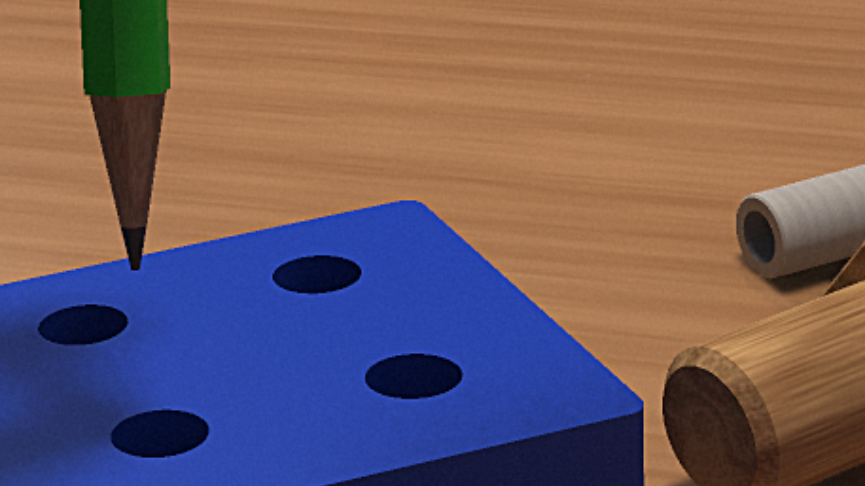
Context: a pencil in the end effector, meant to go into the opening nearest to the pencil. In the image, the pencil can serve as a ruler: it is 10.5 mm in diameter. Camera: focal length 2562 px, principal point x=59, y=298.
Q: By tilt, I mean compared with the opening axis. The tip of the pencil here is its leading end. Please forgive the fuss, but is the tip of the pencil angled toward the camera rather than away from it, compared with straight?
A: Yes
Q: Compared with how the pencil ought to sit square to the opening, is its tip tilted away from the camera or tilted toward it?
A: Toward it
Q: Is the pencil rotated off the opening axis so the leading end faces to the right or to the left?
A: left
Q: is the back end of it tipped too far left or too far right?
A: right
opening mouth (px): x=159, y=433
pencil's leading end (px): x=135, y=269
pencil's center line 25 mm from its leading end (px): x=126, y=57
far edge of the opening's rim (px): x=157, y=410
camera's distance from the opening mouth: 31.1 cm
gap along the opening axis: 21.5 mm
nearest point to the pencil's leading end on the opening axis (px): x=144, y=273
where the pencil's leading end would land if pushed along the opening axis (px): x=150, y=429
